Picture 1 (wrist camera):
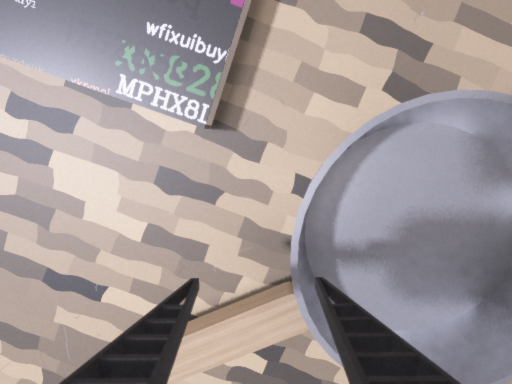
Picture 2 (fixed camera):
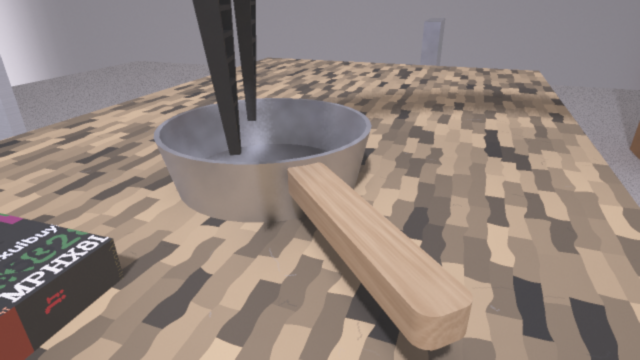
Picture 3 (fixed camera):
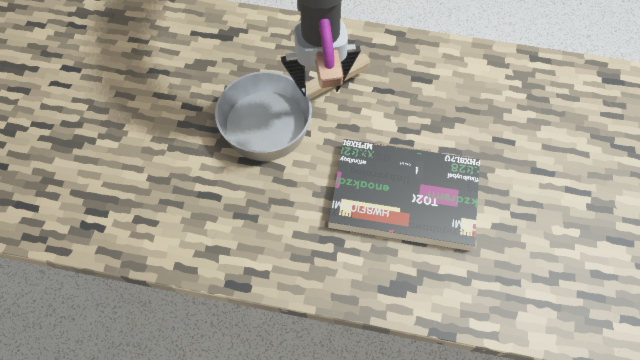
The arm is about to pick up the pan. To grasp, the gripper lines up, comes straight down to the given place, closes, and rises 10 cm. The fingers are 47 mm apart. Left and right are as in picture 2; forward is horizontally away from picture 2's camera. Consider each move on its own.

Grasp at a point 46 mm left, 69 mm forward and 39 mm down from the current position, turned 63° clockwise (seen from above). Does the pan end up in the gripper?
No.

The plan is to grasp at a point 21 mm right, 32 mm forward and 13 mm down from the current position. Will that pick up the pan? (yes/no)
no

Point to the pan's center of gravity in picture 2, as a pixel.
[271, 163]
